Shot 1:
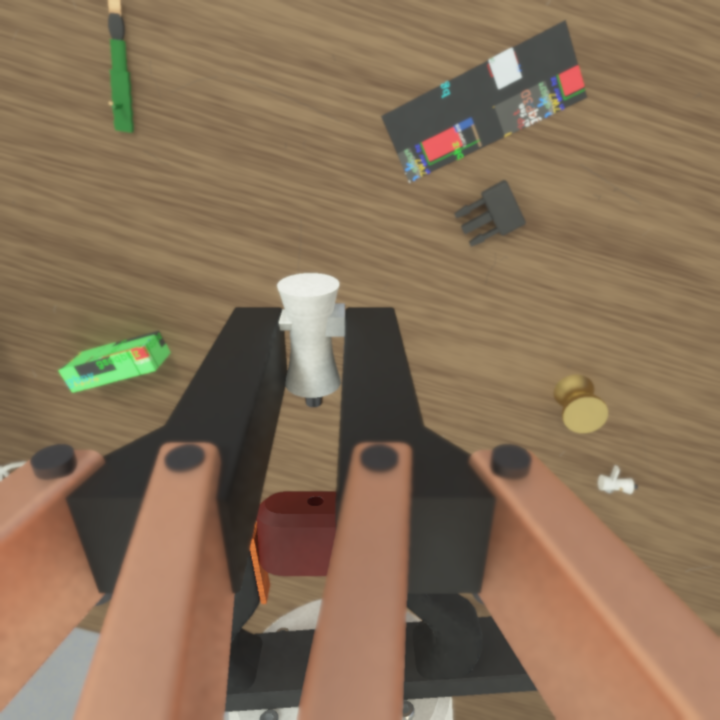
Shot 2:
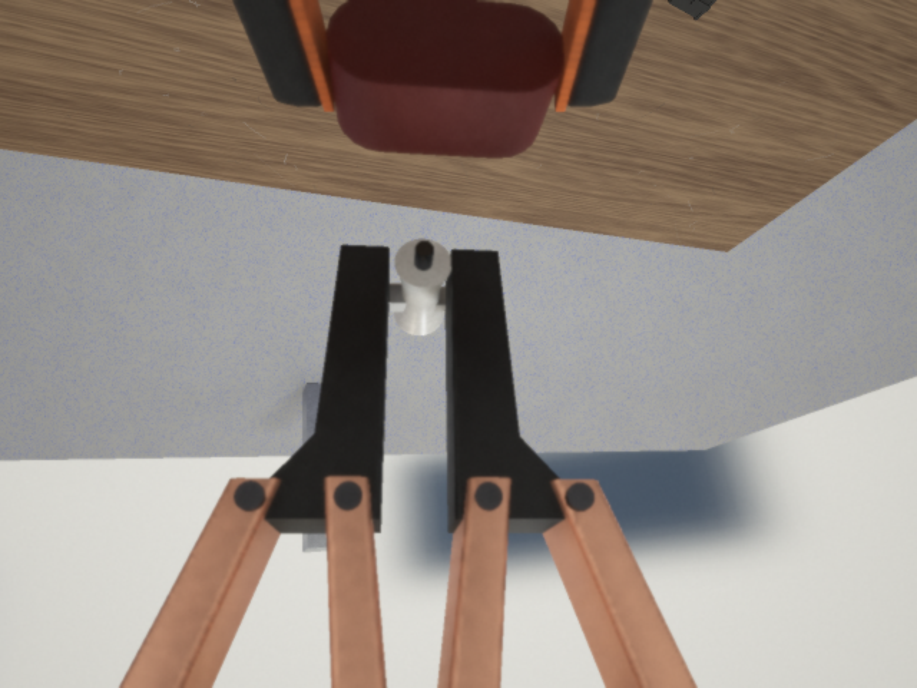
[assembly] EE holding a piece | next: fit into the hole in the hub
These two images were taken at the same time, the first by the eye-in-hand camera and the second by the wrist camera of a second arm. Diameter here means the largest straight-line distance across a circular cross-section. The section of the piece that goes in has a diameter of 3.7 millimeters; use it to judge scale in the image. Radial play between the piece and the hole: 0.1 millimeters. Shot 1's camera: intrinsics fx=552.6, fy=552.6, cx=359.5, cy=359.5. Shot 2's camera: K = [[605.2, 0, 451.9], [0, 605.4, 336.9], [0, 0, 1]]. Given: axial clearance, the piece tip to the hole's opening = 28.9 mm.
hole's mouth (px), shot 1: (315, 500)
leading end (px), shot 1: (314, 402)
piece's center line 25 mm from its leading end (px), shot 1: (308, 290)
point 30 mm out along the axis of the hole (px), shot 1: (312, 384)
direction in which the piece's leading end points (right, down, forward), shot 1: [0.00, 0.87, 0.50]
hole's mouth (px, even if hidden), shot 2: (442, 121)
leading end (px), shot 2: (424, 248)
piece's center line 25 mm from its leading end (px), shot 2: (418, 310)
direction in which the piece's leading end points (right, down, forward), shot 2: [0.09, -0.43, -0.90]
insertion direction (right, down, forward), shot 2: [0.10, -0.28, -0.95]
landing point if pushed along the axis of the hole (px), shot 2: (435, 162)
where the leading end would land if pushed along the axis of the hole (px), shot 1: (317, 519)
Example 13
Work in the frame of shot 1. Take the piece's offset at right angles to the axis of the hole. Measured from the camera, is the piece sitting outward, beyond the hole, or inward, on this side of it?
Inward
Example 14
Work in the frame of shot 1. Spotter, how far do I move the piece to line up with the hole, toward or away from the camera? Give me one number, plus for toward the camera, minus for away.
-7.1 mm
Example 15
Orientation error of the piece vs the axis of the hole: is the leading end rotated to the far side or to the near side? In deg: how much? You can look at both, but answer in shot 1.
far side, 9 degrees
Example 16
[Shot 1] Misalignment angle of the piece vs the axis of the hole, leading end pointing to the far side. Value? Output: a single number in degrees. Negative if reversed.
9
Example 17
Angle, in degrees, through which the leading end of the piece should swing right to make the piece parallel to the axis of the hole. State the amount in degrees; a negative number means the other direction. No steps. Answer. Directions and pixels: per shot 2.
1
